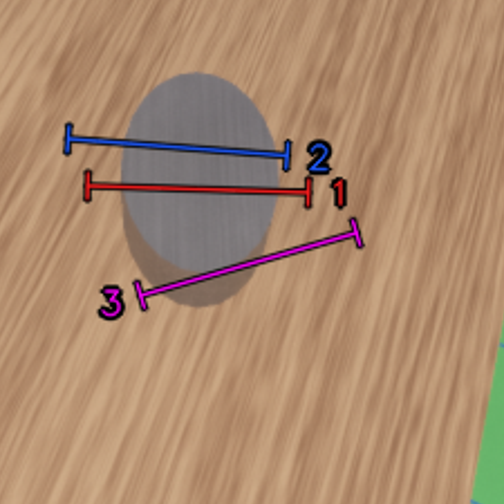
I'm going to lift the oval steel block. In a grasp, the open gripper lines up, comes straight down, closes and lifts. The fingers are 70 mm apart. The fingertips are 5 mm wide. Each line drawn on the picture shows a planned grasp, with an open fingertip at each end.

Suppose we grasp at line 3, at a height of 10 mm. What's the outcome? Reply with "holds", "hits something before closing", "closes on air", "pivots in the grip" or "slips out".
slips out
